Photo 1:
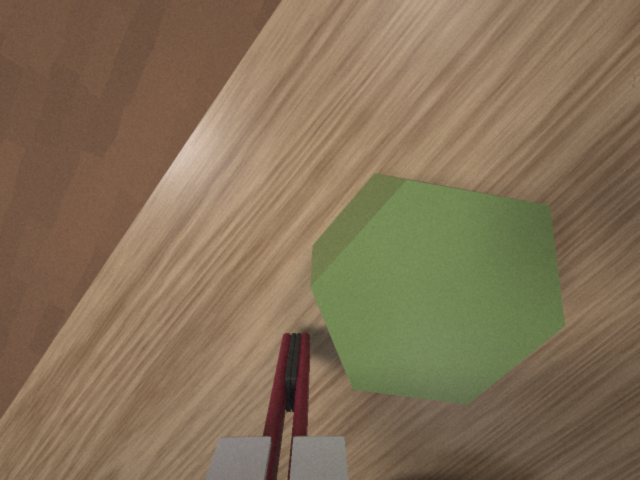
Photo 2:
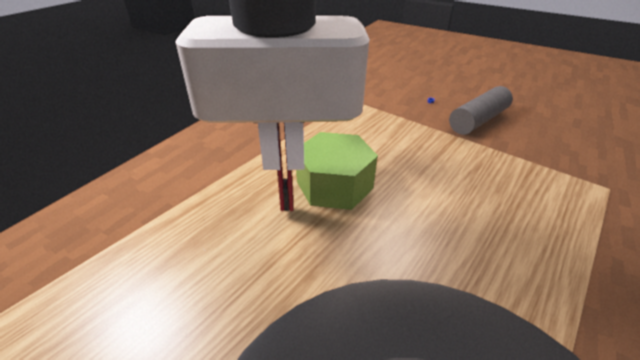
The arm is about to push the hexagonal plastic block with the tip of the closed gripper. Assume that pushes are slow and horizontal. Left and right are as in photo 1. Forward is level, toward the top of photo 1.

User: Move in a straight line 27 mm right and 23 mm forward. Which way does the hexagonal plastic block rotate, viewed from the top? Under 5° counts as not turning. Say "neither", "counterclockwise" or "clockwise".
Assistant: neither

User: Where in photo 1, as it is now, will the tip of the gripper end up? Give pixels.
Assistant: (356, 303)

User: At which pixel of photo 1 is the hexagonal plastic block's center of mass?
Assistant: (416, 278)

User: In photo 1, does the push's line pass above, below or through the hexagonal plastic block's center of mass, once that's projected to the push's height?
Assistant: Through it

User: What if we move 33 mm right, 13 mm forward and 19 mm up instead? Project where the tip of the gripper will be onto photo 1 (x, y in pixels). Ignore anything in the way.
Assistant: (376, 349)

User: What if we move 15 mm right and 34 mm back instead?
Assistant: (327, 403)
